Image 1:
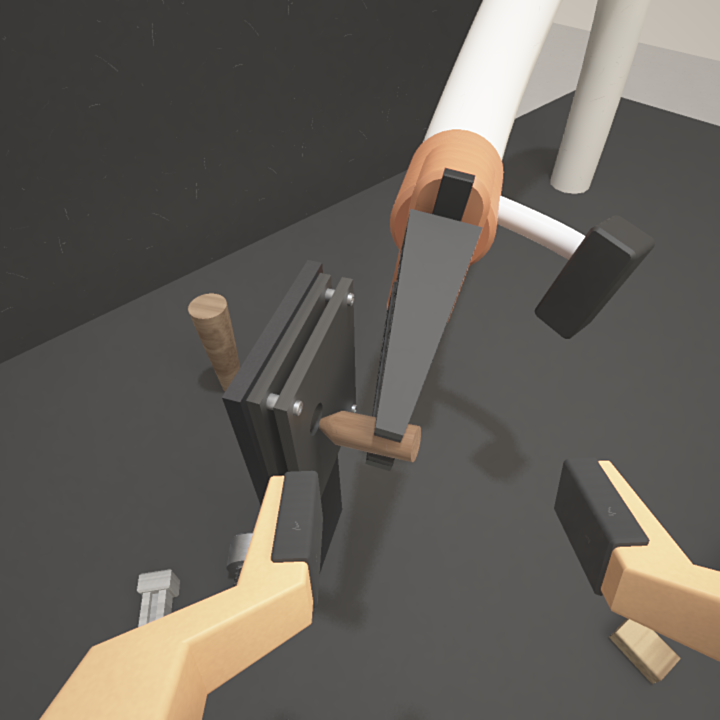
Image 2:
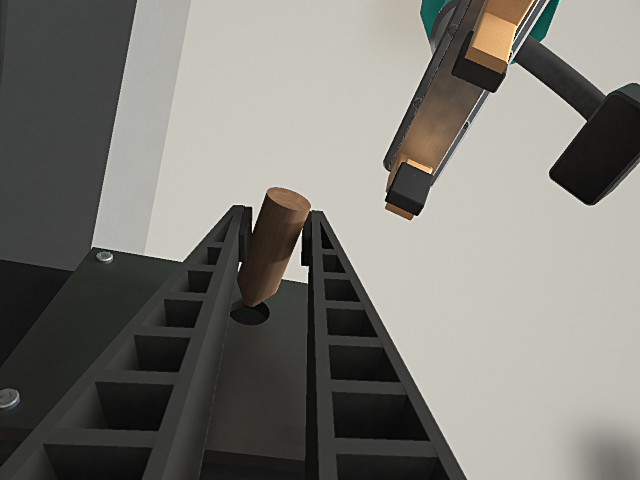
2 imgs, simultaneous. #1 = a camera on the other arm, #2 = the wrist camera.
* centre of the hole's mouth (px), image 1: (316, 419)
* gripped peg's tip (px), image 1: (321, 423)
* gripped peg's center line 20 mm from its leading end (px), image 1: (373, 434)
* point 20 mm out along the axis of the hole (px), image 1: (369, 432)
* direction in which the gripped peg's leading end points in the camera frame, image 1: [-0.93, -0.15, 0.34]
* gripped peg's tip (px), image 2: (249, 302)
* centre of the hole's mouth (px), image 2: (248, 310)
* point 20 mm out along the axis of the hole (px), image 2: (259, 255)
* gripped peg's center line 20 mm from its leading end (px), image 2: (270, 247)
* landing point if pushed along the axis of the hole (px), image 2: (248, 308)
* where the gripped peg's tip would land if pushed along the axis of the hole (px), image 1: (315, 422)
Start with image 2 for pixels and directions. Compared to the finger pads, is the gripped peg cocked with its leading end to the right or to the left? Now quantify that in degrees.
15.9° left
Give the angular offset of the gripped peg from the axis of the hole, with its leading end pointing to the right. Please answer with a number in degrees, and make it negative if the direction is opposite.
-8.0
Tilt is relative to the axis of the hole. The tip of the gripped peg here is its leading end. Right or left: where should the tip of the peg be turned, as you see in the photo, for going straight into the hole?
right
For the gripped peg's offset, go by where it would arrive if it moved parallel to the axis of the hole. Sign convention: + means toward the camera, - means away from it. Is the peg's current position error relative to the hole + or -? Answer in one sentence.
The error is -.
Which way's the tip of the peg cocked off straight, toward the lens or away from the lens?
Toward
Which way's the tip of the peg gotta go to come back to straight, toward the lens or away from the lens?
Away
